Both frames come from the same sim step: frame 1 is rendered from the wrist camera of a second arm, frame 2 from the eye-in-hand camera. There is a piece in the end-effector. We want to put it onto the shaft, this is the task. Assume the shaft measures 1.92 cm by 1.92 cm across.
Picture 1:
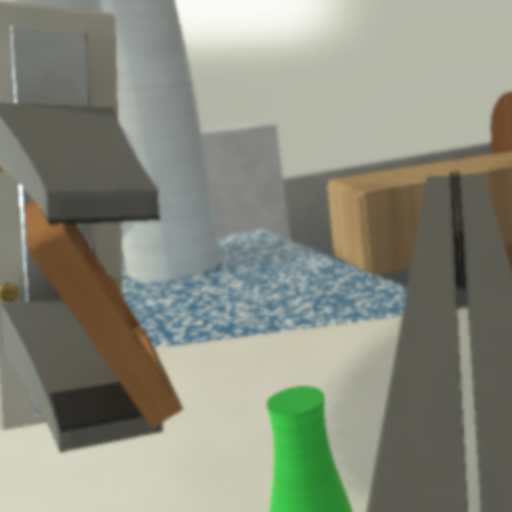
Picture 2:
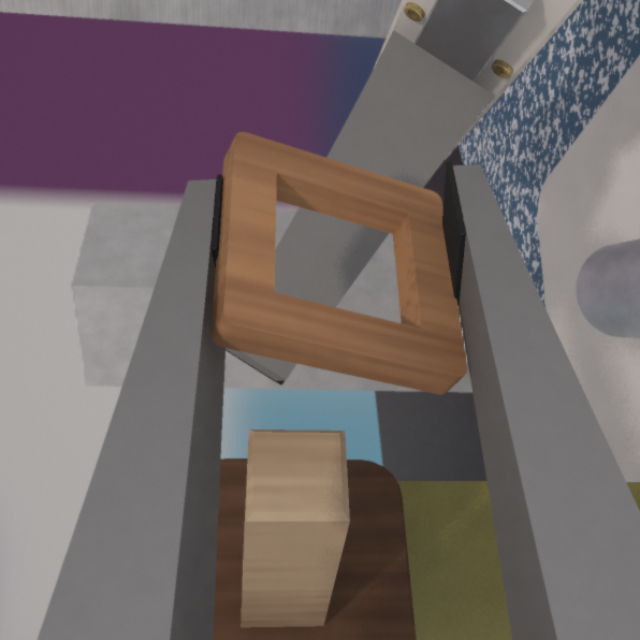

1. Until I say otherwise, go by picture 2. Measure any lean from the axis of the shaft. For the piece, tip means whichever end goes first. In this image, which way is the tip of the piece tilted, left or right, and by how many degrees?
Left, 19.0 degrees
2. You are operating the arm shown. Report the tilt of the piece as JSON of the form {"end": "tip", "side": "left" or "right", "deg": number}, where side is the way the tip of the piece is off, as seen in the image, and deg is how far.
{"end": "tip", "side": "left", "deg": 19.0}
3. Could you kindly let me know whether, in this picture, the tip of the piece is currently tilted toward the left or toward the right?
The tip is tilted toward the left.
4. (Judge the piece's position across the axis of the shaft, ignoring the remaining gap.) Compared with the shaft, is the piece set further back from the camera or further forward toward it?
Further back
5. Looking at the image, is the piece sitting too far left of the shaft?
No
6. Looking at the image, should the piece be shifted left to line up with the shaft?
Yes
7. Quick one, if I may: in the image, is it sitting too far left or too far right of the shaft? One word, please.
right
